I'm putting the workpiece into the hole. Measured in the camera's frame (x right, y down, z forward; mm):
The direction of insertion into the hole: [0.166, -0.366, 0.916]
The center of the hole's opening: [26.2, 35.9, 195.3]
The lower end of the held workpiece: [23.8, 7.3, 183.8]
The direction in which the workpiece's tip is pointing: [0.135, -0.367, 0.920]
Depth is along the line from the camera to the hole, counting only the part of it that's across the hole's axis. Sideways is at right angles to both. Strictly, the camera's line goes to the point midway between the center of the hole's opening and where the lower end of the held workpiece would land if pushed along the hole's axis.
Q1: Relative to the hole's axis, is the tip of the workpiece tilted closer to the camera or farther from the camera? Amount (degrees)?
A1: 0°
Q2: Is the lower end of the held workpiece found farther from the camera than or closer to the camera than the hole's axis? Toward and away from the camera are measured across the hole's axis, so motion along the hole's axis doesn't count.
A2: closer
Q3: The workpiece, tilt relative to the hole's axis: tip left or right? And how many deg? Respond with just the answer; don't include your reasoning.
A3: left, 2°
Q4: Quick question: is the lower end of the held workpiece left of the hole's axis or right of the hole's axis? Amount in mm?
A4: left, 3.4 mm
